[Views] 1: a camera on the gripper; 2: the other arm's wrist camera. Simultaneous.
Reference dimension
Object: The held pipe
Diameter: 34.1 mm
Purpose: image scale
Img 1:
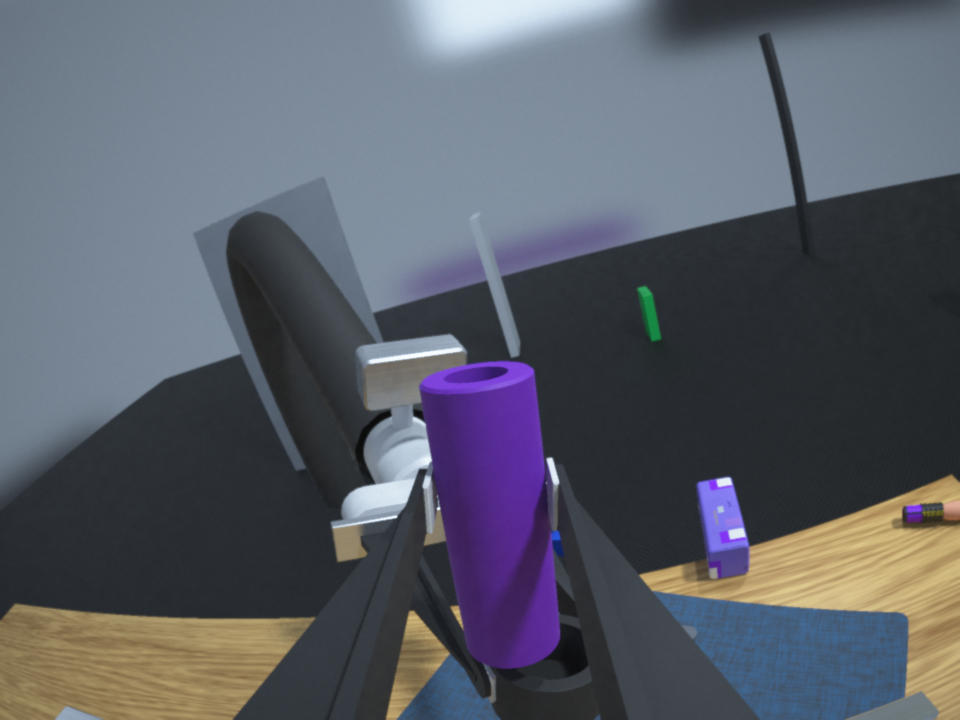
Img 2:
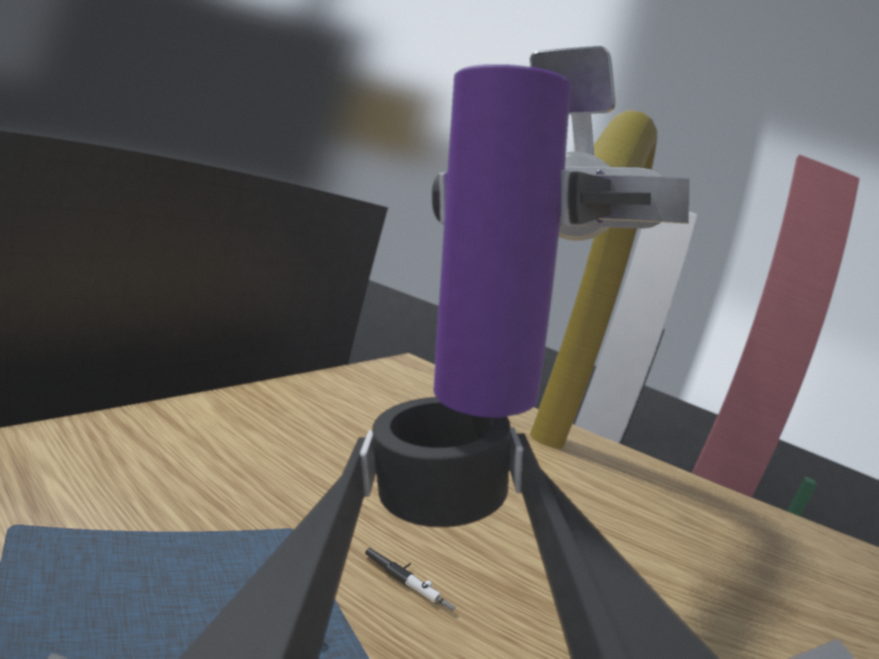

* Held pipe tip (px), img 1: (512, 636)
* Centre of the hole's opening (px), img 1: (550, 649)
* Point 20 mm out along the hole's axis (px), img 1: (551, 609)
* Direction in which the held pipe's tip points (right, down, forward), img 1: [0.13, 0.97, 0.19]
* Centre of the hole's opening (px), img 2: (441, 423)
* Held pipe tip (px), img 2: (485, 392)
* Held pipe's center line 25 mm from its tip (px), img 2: (493, 318)
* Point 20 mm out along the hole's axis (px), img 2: (439, 367)
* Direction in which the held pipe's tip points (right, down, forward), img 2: [-0.06, 0.95, 0.30]
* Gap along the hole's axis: 11.2 mm
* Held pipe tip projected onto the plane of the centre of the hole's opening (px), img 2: (485, 423)
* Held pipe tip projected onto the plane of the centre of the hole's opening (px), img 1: (513, 658)
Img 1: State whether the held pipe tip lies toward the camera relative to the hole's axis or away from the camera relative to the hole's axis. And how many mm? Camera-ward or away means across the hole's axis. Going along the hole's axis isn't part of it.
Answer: 5.5 mm toward
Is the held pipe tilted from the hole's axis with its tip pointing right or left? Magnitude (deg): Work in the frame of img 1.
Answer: 6 degrees right
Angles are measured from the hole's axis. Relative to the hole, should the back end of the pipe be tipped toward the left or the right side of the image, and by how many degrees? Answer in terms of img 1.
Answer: Toward the right side, 6 degrees
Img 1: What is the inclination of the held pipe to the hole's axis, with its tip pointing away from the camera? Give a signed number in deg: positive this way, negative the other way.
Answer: 1
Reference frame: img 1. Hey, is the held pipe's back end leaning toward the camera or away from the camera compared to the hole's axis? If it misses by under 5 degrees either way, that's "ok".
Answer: ok
